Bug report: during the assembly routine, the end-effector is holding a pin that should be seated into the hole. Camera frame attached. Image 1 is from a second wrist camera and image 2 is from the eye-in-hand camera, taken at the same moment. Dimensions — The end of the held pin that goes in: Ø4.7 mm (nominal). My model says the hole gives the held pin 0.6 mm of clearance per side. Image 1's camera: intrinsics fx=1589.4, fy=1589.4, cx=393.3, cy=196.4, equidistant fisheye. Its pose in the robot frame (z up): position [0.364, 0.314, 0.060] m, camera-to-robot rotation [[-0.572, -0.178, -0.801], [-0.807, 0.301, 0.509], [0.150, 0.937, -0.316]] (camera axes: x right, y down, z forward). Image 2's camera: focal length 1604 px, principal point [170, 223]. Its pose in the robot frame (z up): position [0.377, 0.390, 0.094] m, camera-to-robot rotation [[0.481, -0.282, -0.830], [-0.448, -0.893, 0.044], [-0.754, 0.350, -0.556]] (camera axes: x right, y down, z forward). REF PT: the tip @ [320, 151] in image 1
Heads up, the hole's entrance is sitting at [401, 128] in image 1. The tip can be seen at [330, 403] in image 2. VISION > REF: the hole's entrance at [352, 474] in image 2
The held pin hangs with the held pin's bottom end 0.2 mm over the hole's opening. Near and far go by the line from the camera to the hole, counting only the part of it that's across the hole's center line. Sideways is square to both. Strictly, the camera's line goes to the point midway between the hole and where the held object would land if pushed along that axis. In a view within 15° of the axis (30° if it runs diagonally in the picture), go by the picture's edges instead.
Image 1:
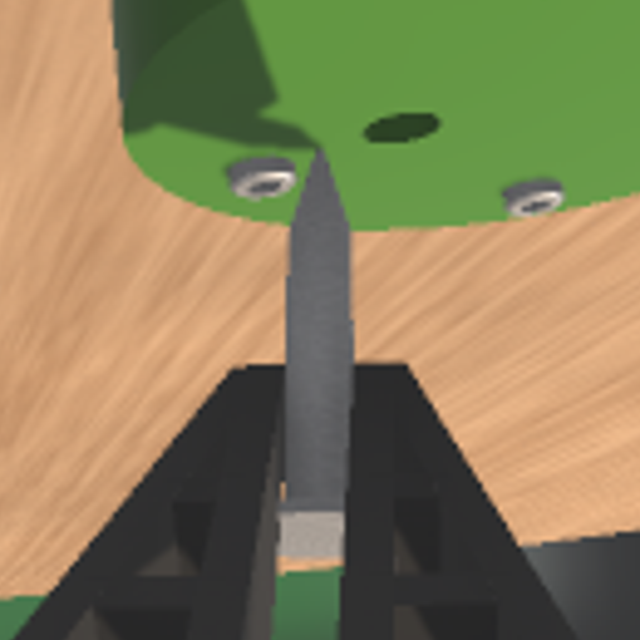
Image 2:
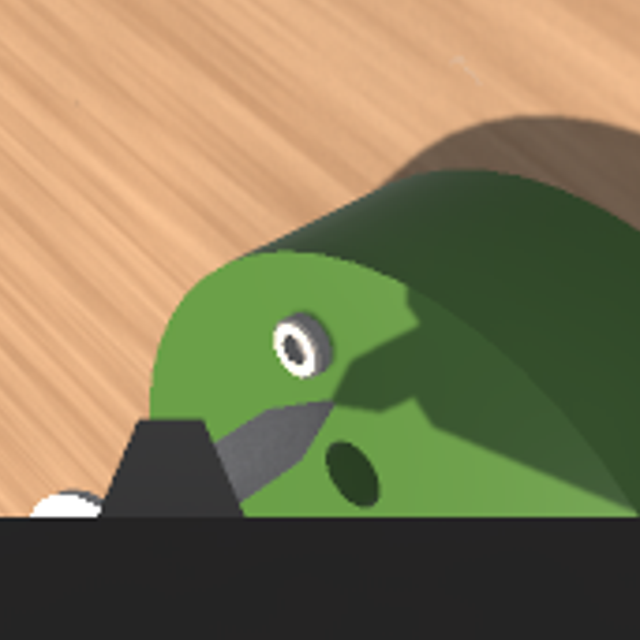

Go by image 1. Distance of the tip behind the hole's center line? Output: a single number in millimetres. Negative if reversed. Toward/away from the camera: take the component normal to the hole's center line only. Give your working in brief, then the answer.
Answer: Image 1: tip at [320, 151], hole at [401, 128]
Image 2: tip at [330, 403], hole at [352, 474]
Let g be the gap along the axis, d the offset away from image 1's camera, and s the offset to the right in image 1
s ≈ -6.1 mm
In image 1 it looks 0.7 mm out along the axis: 0.93 g + 0.35 d + 0.01 s = 0.7
In image 2 it looks -5.5 mm across the axis (down is positive): -0.69 d + 0.73 s = -5.5
Solving: g = 0.2 mm, d = 1.5 mm
So: 1.5
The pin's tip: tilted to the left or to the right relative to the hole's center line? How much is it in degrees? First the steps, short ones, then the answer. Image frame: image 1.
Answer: Tip at [320, 151]
20 mm back along its center line: [319, 403]
If it were straight, that would be at [359, 417]
The difference has a component of 35.0 px to the left
At about 14.51 px/mm, that's 35.0 / 14.51 = 2.4 mm
Its rear end leans asin(2.4 / 20) = 7° that way, so its tip points to the right
So: right, 7 degrees
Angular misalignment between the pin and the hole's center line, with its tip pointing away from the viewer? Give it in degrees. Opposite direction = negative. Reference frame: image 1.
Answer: 12
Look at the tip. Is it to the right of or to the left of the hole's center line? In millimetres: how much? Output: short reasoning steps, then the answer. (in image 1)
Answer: Tip at [320, 151], hole at [401, 128]
Gap along the axis ≈ 0.2 mm
Pushed straight in, it lands at [319, 148]
Its miss has a component of 84.0 px to the left
Scale that way ≈ 13.67 px/mm
Offset = 84.0 / 13.67 = 6.1 mm
So: left, 6.1 mm
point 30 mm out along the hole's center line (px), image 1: [468, 538]
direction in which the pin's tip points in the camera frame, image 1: [-0.02, -0.87, 0.50]
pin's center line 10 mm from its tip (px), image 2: [257, 452]
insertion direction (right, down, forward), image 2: [0.75, -0.35, 0.56]
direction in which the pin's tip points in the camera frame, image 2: [0.62, -0.28, 0.73]
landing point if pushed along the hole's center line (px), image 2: [332, 402]
